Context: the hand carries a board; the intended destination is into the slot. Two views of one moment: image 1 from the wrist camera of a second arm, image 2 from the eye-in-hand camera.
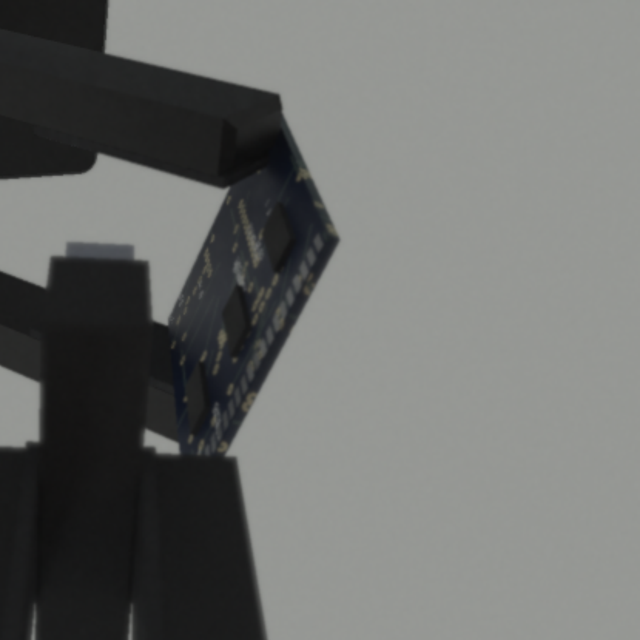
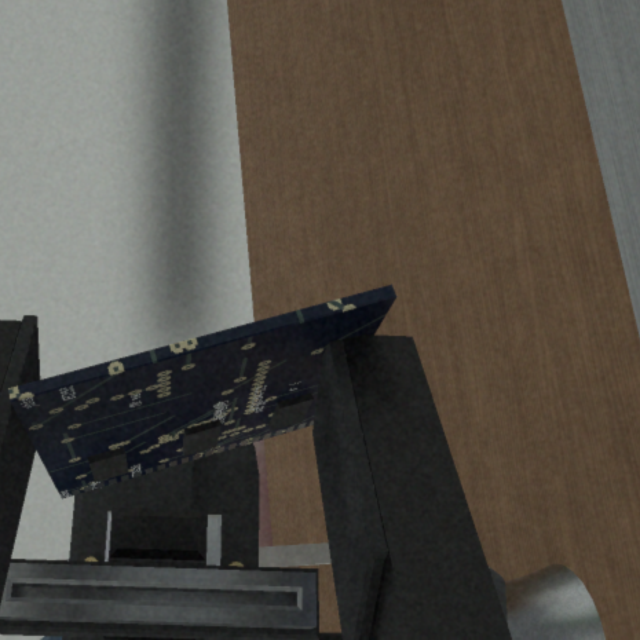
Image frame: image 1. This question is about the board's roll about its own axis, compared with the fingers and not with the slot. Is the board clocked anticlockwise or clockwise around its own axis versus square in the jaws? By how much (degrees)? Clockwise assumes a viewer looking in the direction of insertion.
anticlockwise, 18°
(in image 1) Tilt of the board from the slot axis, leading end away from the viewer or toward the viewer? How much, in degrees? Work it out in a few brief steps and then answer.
Leading end at (257, 384)
50 mm back along its center line: (223, 232)
If it were straight, that would be at (223, 234)
The difference has a component of 2.0 px toward the viewer
At about 5.38 px/mm, that's 2.0 / 5.38 = 0.4 mm
Its rear end leans asin(0.4 / 50) = 0° that way
Answer: 0°
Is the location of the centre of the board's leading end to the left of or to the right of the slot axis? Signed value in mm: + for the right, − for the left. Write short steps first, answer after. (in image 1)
Leading end at (257, 384), slot at (91, 423)
Gap along the axis ≈ 2.8 mm
Pushed straight in, it lands at (259, 396)
Its miss has a component of 169.9 px to the right
Scale that way ≈ 7.78 px/mm
Offset = 169.9 / 7.78 = 21.8 mm
Answer: +21.8
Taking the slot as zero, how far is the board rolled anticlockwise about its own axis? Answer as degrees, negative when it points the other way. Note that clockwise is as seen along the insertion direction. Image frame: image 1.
+18
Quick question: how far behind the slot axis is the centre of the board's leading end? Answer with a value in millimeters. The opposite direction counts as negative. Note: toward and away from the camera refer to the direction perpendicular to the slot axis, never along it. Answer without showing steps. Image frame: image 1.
-2.1
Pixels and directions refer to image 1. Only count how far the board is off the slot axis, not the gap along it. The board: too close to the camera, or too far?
Too close
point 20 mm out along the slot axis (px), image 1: (94, 348)
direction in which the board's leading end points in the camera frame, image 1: [0.01, 0.48, -0.88]
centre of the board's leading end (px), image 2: (193, 455)
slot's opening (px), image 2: (154, 594)
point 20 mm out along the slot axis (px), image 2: (152, 580)
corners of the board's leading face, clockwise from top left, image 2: (61, 488), (317, 414), (320, 423), (63, 498)
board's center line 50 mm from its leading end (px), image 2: (206, 359)
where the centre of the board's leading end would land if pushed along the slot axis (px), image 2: (193, 459)
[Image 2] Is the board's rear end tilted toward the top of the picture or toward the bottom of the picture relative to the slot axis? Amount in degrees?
0°
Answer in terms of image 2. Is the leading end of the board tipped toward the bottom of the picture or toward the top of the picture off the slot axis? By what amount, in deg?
0°
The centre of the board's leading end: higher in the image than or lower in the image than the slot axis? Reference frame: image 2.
higher
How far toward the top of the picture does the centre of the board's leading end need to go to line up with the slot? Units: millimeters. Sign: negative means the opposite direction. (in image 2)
-21.1
